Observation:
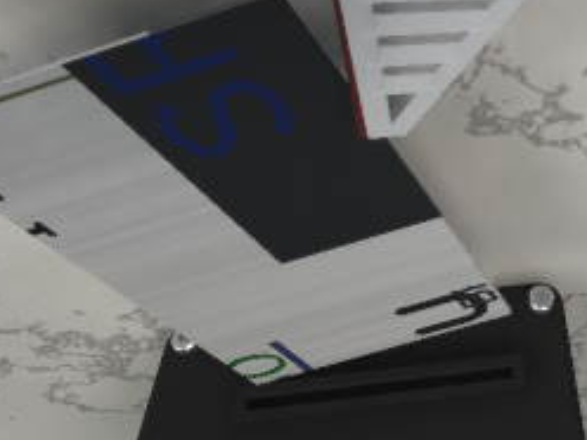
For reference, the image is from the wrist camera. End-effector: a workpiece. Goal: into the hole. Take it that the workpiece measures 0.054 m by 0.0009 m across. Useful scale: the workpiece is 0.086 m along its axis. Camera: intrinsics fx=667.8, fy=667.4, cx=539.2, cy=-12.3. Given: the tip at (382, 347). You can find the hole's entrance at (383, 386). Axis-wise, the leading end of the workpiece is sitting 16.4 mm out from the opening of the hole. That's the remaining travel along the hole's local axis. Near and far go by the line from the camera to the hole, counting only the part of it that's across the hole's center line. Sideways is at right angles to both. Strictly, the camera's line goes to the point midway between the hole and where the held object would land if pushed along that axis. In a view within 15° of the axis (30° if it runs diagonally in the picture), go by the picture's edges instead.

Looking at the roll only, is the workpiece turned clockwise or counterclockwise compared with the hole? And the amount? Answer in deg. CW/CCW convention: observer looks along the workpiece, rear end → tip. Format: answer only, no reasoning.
0 degrees

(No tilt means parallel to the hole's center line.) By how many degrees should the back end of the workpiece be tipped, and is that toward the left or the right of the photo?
19°, toward the right.

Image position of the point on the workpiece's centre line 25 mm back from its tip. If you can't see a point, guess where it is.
(320, 290)

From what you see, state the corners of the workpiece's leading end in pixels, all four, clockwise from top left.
(264, 378), (504, 311), (505, 316), (264, 383)

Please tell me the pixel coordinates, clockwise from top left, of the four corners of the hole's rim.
(249, 397), (511, 365), (512, 376), (247, 408)

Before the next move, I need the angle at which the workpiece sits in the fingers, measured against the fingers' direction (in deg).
19

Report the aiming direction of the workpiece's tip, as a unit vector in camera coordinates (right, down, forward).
[0.29, 0.73, 0.62]

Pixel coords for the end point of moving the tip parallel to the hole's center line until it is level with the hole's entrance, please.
(390, 384)
